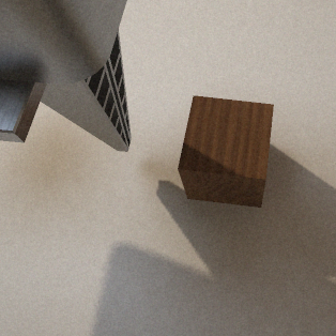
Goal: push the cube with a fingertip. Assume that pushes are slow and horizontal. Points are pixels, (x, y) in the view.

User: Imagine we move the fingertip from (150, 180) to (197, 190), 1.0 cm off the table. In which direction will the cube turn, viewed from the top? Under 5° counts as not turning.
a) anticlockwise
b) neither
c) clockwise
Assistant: a
